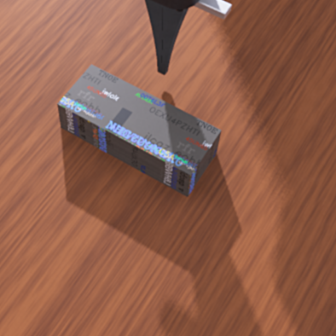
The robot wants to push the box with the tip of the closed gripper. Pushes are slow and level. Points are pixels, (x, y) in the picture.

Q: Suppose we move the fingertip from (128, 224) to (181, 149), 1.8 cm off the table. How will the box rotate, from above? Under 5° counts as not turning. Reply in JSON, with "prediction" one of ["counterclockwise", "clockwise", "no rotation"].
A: {"prediction": "counterclockwise"}
